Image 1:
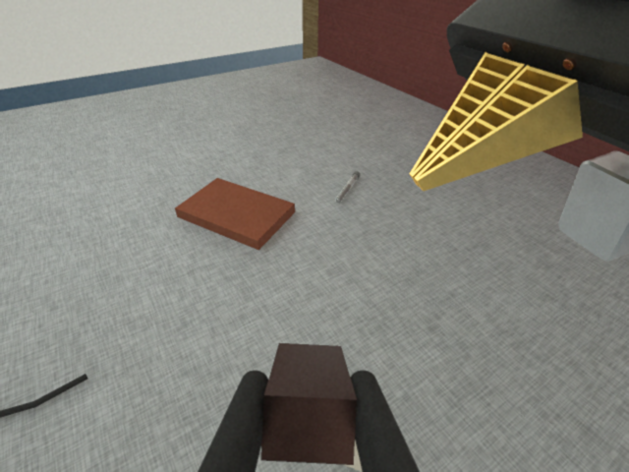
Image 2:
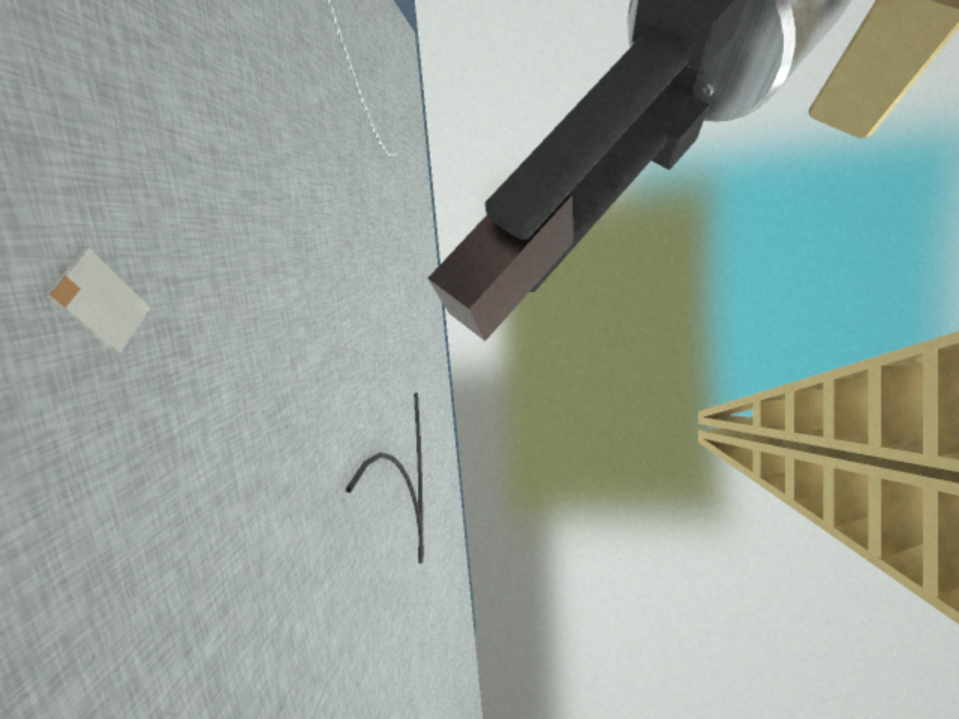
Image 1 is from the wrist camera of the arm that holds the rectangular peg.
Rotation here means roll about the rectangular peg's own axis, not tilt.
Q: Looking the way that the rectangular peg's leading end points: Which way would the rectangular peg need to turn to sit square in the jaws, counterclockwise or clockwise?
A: Counterclockwise
